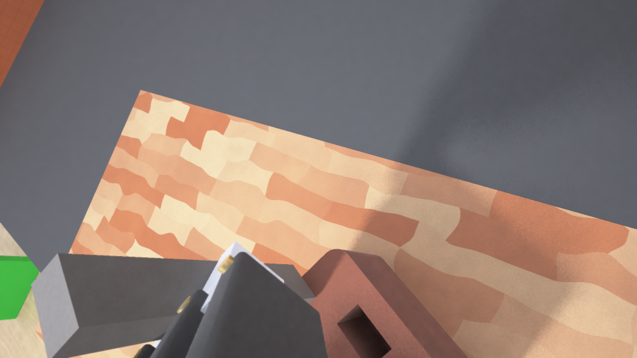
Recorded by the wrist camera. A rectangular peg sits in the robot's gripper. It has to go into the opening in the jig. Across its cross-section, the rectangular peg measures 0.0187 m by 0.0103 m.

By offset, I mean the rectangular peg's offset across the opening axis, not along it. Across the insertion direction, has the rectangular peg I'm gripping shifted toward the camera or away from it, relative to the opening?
It has shifted away from the camera.
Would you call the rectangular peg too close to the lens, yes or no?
No
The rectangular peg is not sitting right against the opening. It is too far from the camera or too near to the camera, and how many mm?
Too far from the camera, by 26 mm.
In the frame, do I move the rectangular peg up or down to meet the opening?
down
